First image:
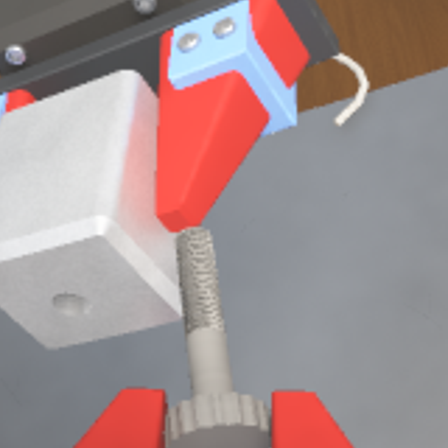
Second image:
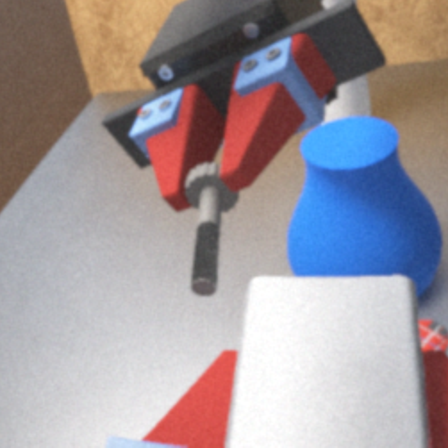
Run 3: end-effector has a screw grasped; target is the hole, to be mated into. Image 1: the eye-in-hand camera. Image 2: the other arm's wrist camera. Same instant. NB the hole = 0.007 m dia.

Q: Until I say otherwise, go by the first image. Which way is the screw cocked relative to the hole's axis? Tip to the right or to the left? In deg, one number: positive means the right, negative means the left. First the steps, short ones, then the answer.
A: Tip at (193,238)
30 mm back along its center line: (213,398)
If it were straight, that would be at (181,399)
The difference has a component of 31.8 px to the right
At about 7.38 px/mm, that's 31.8 / 7.38 = 4.3 mm
Its tail end leans asin(4.3 / 30) = 8° that way, so its tip points to the left
Final answer: -8

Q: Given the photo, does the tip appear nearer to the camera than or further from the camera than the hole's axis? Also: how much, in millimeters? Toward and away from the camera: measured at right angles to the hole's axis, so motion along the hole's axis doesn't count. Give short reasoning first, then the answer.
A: The first image: tip at (193,238), hole at (70,304)
The second image: tip at (203,288), hole at (341,316)
Let g be the gap along the axis, d the offset away from the first image's camera, and s the offset to the right in the first image
s ≈ 18.7 mm
In the first image it looks -14.2 mm out along the axis: 0.83 g + 0.56 d - 0.04 s = -14.2
In the second image it looks 4.7 mm out along the axis: 0.83 g - 0.43 d - 0.35 s = 4.7
Solving: g = 0.6 mm, d = -24.9 mm
Final answer: Nearer, 24.9 mm
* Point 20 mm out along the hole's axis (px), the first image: (53,398)
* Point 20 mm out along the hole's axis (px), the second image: (341,251)
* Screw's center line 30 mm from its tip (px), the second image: (211,202)
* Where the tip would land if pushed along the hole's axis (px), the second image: (203,290)
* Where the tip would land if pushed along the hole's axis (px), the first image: (193,235)

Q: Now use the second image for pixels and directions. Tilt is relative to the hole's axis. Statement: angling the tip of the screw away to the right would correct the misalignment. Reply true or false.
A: false

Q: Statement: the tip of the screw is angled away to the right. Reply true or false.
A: true
